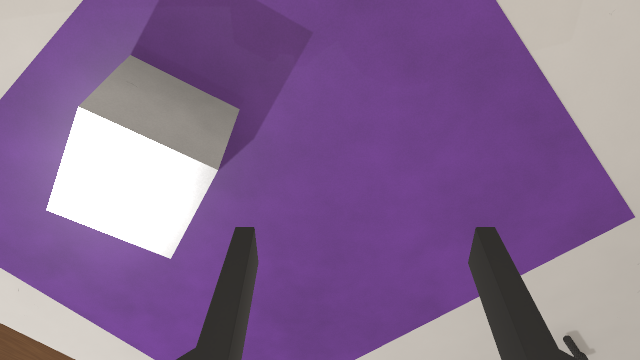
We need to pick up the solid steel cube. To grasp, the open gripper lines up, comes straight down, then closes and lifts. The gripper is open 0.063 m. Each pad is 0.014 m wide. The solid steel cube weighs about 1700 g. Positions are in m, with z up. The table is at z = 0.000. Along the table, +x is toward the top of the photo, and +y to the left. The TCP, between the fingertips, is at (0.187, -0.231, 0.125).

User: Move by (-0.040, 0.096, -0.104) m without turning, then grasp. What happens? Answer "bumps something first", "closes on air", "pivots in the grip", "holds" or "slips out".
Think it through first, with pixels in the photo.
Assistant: Open fingertips: (103, 168) and (223, 168)
Their height above the table: 0.021 m
Way in: a finger hits the solid steel cube at (66, 200).
Answer: bumps something first

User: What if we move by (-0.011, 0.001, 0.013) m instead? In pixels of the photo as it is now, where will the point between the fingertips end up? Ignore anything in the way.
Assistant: (361, 306)

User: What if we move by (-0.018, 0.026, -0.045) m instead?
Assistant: (289, 202)

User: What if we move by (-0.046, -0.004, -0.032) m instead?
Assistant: (361, 278)
